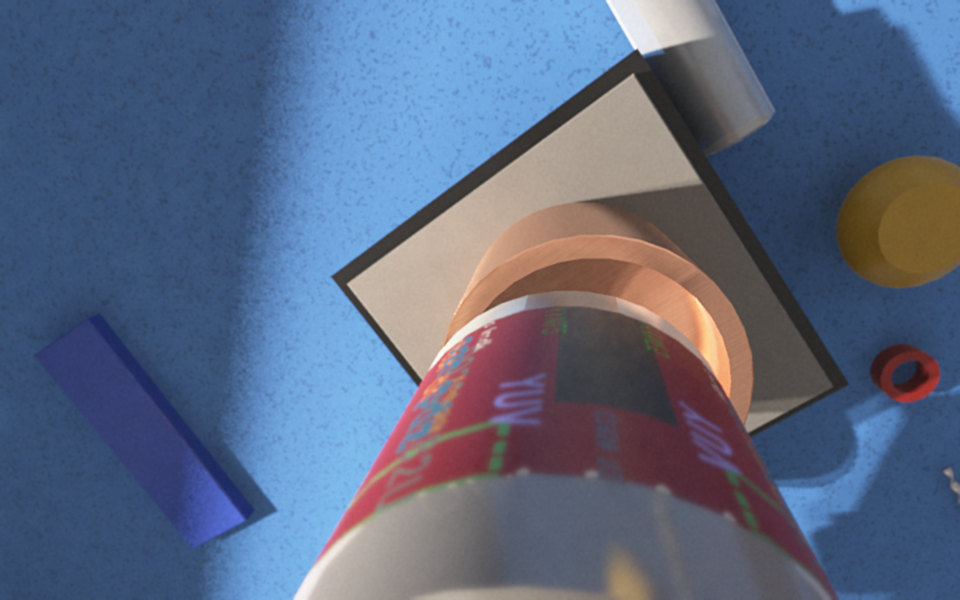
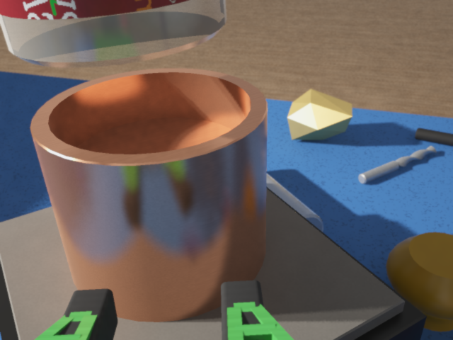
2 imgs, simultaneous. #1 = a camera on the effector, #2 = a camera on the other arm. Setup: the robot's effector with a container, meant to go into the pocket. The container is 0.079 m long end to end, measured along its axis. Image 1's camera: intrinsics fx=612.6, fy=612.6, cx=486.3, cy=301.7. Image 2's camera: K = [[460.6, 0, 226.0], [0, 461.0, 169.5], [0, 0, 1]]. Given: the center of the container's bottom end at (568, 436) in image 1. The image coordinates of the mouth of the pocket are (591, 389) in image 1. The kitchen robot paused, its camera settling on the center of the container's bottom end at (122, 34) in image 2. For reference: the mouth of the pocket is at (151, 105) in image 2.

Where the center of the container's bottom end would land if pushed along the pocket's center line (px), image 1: (565, 389)
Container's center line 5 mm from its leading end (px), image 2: (118, 17)
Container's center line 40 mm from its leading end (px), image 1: (564, 577)
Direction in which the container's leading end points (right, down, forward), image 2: [0.08, 0.85, 0.51]
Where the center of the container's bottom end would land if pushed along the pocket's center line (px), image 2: (132, 106)
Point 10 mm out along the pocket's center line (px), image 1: (594, 408)
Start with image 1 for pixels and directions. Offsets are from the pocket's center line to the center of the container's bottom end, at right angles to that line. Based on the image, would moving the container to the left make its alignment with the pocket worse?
Yes
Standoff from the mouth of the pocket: 22.4 mm
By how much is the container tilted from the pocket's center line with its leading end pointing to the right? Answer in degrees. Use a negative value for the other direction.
2
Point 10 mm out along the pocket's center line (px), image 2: (148, 75)
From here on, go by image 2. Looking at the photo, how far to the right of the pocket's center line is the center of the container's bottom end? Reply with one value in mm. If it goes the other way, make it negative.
-5.9
